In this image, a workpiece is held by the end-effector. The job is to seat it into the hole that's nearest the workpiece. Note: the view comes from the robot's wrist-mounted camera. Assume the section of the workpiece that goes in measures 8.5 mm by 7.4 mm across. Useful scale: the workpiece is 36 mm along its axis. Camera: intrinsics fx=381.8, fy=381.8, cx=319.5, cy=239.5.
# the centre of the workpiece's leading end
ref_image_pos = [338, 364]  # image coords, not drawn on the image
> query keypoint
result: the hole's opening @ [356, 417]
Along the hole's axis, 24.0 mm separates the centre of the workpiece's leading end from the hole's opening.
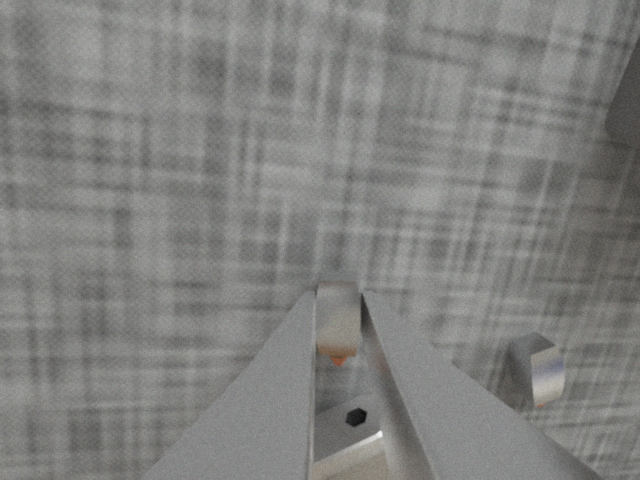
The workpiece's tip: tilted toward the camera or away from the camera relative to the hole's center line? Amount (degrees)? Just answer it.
Toward, 4 deg
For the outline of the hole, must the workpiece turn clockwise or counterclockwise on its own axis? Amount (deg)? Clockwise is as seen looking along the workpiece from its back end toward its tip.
Counterclockwise, 18 deg
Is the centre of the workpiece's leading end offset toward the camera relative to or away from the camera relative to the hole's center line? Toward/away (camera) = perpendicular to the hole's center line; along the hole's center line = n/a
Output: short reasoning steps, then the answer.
Tip at [338, 364], hole at [356, 417]
Gap along the axis ≈ 24.0 mm
Pushed straight in, it lands at [356, 409]
Its miss has a component of 6.9 px away from the camera
Scale that way ≈ 1.87 px/mm
Offset = 6.9 / 1.87 = 3.7 mm
Final answer: Away
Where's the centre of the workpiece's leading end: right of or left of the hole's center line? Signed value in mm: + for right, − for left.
1.4
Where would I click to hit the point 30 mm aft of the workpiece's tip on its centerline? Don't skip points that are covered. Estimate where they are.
[339, 291]
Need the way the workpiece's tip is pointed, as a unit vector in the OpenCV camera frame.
[0.00, 0.98, 0.22]
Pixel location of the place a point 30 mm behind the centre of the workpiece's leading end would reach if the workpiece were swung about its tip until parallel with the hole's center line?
[312, 300]
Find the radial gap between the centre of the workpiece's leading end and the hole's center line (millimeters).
4.0 mm
